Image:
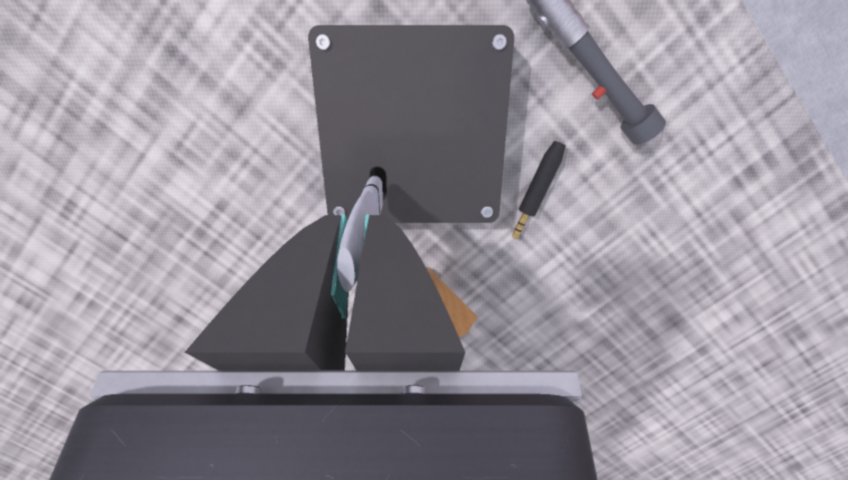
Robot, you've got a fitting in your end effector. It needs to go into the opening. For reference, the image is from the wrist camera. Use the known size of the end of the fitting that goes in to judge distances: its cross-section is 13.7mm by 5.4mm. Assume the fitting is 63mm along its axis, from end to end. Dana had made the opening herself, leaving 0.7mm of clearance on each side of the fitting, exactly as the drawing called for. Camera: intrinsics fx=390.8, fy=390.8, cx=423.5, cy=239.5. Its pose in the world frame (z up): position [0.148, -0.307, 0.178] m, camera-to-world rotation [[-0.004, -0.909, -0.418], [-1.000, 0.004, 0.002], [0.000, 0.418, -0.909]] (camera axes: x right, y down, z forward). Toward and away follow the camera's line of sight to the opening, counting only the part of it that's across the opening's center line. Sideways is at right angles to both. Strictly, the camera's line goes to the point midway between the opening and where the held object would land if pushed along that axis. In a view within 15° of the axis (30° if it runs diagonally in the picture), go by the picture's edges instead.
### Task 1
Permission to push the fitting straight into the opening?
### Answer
Yes. It's lined up and straight, so slide it straight in.
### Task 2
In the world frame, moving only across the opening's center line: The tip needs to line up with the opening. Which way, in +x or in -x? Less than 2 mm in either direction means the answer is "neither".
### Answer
neither
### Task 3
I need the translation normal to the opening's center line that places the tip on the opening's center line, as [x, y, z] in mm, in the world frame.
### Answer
[0.0, 0.0, 0.0]
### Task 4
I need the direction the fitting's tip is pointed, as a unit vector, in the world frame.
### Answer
[-0.01, 0.00, -1.00]
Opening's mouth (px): [378, 184]
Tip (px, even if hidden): [375, 192]
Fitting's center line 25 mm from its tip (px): [366, 215]
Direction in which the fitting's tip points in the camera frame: [0.00, -0.41, 0.91]
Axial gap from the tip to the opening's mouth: 11 mm
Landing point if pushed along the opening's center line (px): [378, 184]
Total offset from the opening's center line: 0 mm
